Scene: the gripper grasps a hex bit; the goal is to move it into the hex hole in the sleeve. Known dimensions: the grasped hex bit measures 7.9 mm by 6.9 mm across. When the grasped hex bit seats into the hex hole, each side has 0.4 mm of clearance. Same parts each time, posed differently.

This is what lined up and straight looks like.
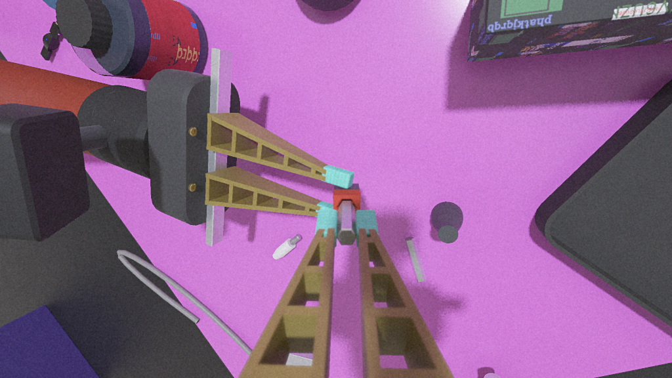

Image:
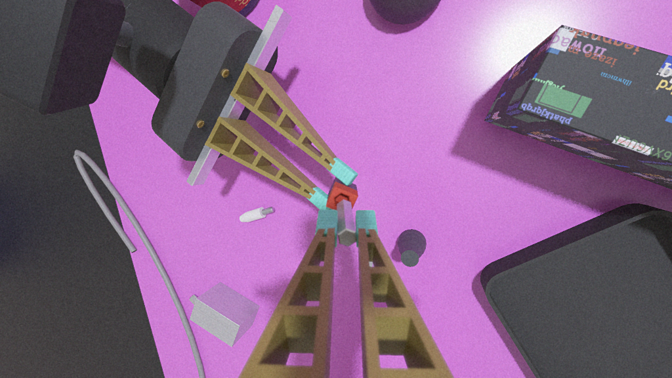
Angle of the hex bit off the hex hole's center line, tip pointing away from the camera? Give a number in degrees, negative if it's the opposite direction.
-0.6

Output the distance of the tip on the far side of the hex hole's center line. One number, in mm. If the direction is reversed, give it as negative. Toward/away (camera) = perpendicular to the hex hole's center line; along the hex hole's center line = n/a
-0.8
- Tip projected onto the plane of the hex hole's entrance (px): (344, 200)
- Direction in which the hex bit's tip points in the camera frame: [0.00, -0.29, 0.96]

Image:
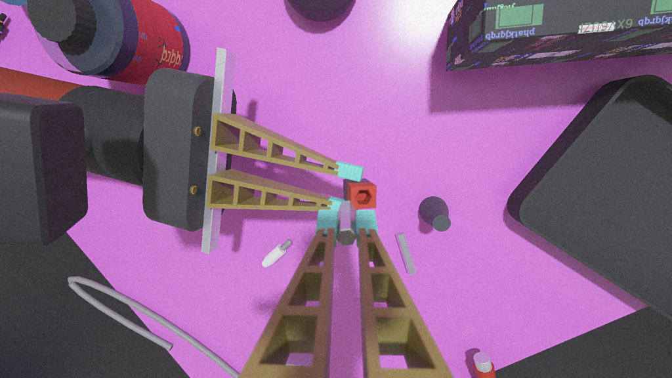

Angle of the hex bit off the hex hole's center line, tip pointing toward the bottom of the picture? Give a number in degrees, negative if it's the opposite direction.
-3.4

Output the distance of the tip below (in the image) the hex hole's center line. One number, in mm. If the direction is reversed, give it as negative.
2.5
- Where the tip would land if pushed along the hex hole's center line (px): (343, 203)
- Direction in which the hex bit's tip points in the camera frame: [0.04, -0.28, 0.96]

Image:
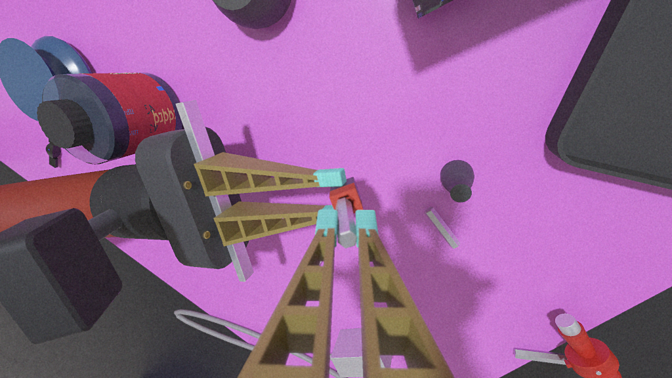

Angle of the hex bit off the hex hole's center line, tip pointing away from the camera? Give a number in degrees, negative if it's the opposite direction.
-3.3

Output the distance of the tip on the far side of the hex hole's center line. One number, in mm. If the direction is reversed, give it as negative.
0.2
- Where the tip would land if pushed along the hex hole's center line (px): (343, 204)
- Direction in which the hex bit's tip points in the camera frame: [-0.02, -0.34, 0.94]

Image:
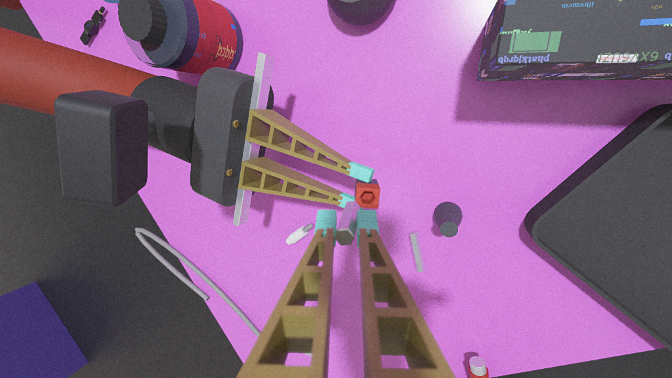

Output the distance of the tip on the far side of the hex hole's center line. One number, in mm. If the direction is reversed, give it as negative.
-4.8
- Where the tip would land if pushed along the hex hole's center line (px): (351, 192)
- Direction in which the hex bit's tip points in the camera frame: [0.14, -0.28, 0.95]

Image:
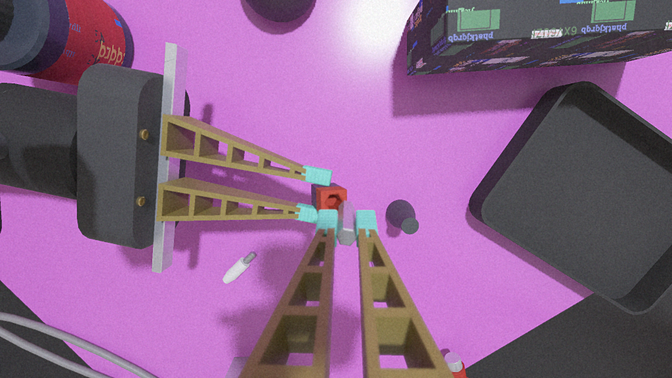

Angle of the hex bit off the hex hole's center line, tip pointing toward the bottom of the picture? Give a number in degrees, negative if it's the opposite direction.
-5.2

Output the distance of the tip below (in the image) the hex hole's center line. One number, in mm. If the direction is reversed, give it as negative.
2.1
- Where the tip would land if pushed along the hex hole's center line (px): (344, 205)
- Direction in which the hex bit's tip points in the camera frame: [0.04, -0.28, 0.96]

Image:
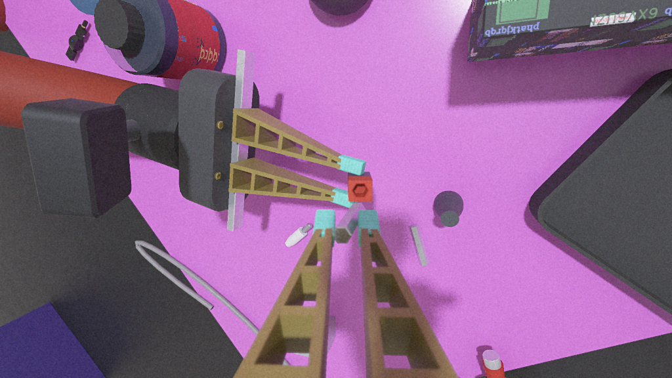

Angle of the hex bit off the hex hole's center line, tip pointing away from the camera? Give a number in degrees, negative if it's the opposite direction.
4.1

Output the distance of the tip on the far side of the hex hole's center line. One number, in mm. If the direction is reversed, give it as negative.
3.1
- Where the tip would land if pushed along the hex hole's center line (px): (356, 196)
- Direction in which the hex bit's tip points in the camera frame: [0.25, -0.23, 0.94]

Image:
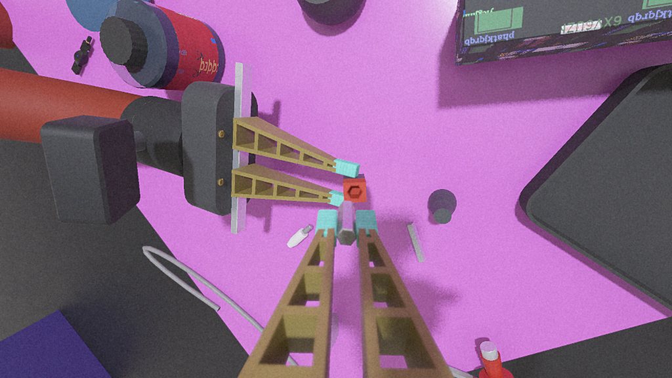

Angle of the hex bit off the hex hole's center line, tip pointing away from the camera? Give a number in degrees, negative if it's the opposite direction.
0.0

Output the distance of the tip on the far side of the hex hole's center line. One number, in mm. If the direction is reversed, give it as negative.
-1.1
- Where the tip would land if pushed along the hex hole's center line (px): (346, 191)
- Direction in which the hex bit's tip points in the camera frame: [0.04, -0.28, 0.96]
